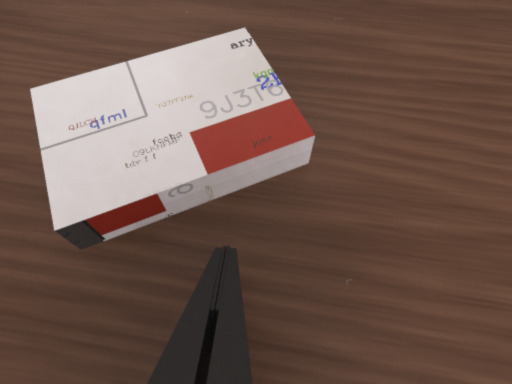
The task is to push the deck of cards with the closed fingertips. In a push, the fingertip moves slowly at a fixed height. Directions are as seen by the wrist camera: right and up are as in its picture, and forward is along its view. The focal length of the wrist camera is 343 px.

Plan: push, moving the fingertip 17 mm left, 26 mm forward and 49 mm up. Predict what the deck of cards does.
It slides, and turns counterclockwise by about 10° (seen from above).

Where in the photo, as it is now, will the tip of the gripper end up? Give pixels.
(189, 127)

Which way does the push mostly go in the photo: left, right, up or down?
up

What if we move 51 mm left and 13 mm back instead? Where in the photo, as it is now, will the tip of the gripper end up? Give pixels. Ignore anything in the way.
(43, 273)
